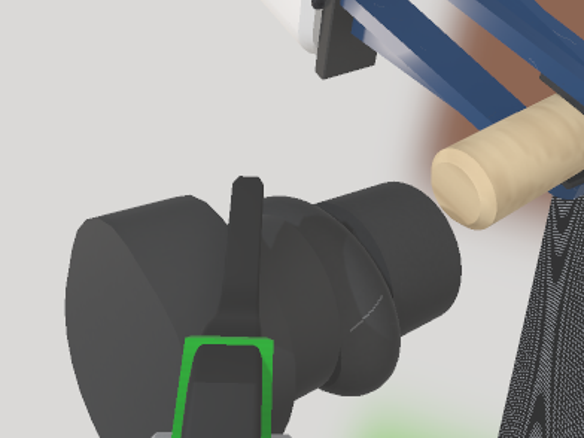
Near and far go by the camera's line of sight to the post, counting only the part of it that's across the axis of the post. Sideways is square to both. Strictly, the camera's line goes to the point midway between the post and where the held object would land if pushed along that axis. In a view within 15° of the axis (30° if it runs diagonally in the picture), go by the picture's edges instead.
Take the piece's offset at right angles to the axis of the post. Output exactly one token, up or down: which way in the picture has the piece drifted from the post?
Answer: down

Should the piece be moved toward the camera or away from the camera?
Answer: toward the camera

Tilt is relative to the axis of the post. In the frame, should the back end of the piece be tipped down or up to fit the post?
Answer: down

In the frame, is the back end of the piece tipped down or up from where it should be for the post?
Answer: up

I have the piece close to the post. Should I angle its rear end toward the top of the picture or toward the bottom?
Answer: Bottom

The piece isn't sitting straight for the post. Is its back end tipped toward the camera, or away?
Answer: Toward

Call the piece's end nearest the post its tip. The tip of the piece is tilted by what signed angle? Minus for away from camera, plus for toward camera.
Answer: -13°
